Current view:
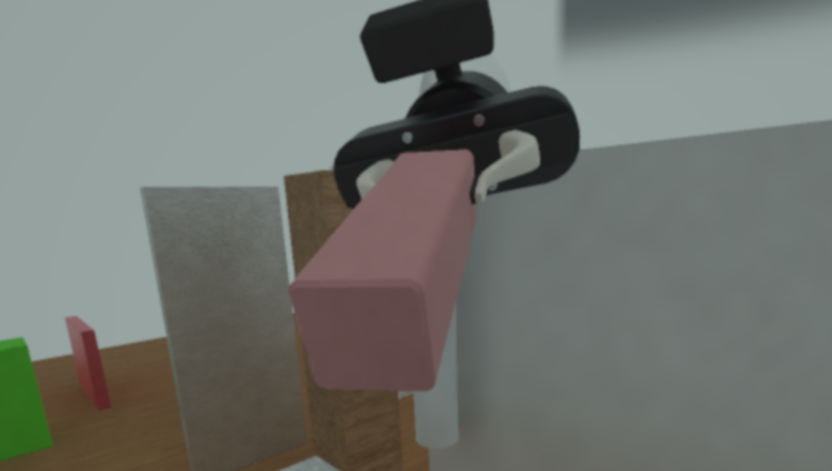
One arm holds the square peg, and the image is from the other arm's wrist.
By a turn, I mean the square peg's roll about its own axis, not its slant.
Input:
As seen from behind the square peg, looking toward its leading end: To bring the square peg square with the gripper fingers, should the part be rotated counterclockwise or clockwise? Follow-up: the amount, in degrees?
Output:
clockwise, 9 deg
